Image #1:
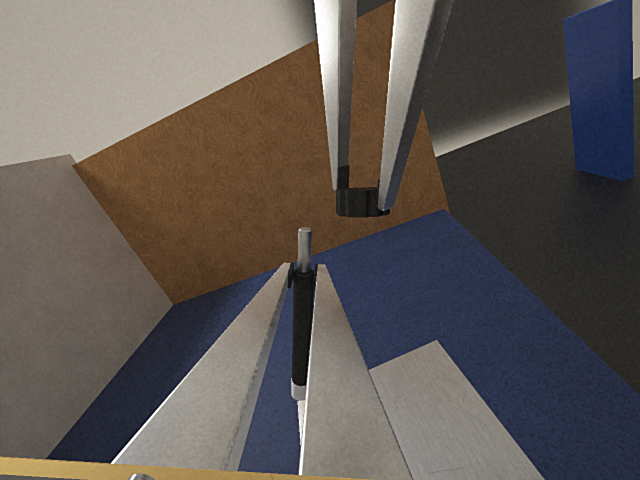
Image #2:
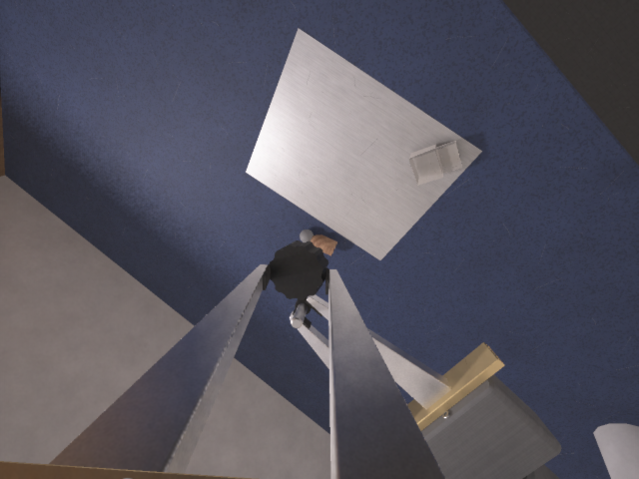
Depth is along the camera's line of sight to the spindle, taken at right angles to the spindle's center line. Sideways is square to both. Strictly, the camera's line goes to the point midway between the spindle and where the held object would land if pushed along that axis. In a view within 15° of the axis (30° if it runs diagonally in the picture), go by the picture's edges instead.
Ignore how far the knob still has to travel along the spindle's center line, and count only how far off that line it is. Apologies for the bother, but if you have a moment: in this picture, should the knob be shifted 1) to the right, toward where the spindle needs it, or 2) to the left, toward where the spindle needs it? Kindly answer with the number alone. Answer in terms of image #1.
2

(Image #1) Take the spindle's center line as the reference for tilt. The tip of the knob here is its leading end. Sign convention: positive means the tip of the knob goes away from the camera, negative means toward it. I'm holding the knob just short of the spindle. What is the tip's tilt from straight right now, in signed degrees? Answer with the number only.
-5.8

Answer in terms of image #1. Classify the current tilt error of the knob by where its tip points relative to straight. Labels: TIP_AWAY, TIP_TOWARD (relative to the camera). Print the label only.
TIP_TOWARD

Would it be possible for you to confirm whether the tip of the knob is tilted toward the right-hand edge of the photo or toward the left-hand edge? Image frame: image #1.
It is tilted toward the right-hand edge.

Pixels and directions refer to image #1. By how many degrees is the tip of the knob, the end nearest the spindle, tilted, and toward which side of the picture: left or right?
5.0° to the right

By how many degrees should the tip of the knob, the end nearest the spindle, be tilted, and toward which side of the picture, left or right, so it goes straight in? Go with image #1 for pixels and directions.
5.0° to the left

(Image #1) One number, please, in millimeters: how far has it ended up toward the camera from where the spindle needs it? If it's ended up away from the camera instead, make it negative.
-21.9 mm
